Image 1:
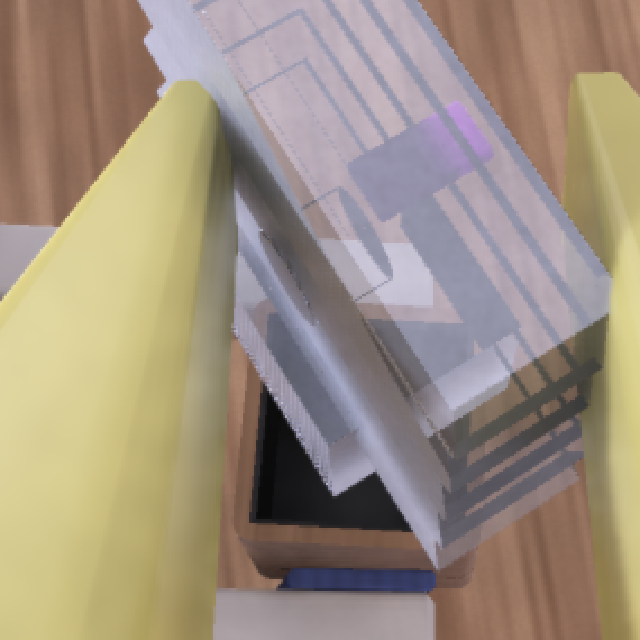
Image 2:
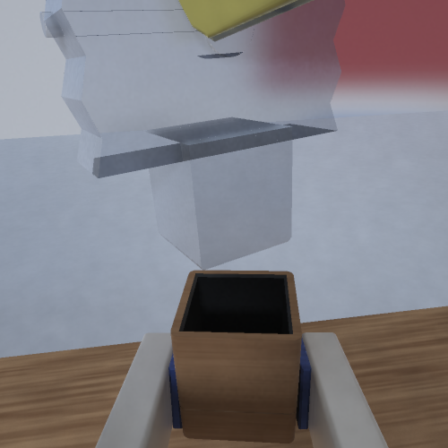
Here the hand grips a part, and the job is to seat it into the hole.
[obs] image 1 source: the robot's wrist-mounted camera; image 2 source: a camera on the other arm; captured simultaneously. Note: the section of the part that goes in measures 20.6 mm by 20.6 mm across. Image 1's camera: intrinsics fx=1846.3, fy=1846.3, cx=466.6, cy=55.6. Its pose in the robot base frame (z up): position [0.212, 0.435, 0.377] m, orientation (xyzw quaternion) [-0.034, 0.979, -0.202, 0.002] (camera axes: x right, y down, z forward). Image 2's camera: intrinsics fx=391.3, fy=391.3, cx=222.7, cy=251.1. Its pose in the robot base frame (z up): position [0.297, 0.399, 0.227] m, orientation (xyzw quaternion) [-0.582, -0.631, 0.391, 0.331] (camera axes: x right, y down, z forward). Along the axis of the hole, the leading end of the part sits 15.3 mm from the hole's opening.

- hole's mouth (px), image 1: [364, 421]
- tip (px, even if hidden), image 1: [368, 360]
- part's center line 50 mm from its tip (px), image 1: [364, 184]
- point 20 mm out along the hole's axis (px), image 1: [359, 378]
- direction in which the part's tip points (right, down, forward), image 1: [-0.04, 0.42, 0.90]
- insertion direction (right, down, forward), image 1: [-0.03, 0.39, 0.92]
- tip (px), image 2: [222, 238]
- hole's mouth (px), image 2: [238, 300]
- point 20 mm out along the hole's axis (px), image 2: [236, 219]
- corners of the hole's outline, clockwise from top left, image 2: [197, 274], [284, 275], [289, 332], [182, 329]
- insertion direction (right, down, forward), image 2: [0.04, 0.89, 0.46]
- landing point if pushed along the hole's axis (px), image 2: [224, 298]
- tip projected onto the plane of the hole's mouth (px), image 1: [371, 393]
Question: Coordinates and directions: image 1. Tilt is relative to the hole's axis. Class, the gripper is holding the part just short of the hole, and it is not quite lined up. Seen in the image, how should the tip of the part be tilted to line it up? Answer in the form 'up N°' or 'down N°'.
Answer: up 2°
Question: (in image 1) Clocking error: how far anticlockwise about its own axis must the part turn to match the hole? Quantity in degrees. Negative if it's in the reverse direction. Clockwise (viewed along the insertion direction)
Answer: -36
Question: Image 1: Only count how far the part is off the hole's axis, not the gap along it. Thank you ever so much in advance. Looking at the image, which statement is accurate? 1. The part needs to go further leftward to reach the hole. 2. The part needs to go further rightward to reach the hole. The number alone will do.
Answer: 1
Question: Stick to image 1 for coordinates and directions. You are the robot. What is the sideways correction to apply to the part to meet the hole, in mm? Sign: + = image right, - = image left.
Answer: -1 mm
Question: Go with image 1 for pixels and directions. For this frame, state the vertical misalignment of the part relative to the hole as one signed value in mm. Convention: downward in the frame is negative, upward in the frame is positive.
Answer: +3 mm
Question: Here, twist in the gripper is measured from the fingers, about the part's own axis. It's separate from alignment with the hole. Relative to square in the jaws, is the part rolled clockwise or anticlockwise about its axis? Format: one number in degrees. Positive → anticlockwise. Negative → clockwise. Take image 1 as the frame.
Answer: 31
